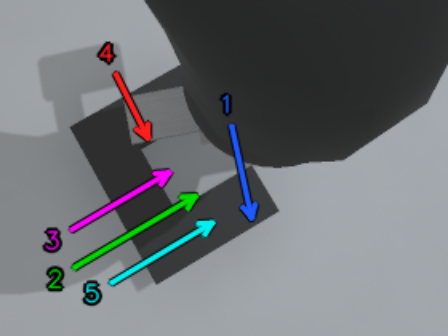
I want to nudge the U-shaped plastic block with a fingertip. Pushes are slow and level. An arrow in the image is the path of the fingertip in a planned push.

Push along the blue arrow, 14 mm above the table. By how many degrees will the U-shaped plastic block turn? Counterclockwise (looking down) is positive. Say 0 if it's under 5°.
-29
